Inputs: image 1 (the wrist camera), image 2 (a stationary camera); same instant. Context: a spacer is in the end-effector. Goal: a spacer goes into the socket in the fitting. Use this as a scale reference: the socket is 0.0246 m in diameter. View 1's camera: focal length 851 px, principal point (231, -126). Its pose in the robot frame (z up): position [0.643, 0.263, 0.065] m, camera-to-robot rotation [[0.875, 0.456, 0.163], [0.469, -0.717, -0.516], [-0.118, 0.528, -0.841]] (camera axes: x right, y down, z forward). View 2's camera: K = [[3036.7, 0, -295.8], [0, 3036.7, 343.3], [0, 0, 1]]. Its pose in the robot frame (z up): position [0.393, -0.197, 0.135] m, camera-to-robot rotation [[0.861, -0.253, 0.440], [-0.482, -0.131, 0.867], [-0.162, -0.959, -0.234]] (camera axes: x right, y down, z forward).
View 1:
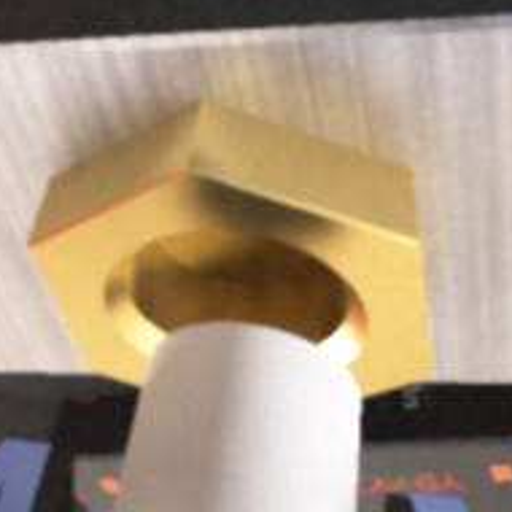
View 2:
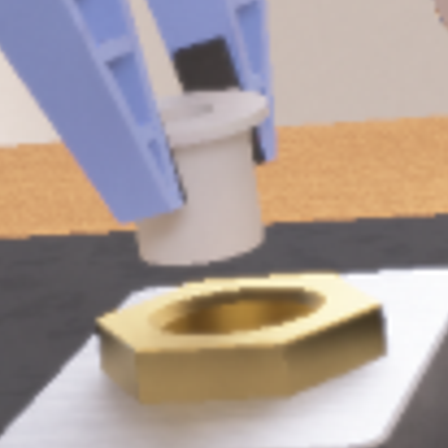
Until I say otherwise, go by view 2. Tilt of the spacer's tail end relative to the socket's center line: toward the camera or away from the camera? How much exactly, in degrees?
Toward, 3°
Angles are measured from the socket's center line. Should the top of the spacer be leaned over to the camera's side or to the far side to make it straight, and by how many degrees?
To the far side, 3 degrees.
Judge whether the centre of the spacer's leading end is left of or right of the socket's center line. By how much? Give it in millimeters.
Left, 4.1 mm
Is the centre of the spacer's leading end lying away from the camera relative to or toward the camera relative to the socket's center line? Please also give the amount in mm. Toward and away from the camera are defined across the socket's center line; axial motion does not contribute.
Away, 5.2 mm
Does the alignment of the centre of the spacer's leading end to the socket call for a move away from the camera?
No
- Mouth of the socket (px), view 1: (233, 314)
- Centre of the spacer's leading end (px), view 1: (252, 384)
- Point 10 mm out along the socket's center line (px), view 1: (221, 413)
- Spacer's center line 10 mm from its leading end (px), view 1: (234, 507)
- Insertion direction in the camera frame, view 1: [0.12, -0.53, 0.84]
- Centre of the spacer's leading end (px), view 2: (202, 245)
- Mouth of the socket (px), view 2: (236, 310)
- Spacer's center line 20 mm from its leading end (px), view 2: (184, 125)
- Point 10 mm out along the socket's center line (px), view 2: (228, 249)
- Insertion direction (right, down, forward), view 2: [0.16, 0.96, 0.23]
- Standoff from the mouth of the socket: 10.0 mm
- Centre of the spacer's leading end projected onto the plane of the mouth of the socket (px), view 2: (209, 305)
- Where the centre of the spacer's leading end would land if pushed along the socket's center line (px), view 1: (261, 285)
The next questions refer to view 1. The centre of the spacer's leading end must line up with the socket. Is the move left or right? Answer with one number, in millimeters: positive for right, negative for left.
-2.6
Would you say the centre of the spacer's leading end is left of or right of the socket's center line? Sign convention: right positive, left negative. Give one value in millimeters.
2.6
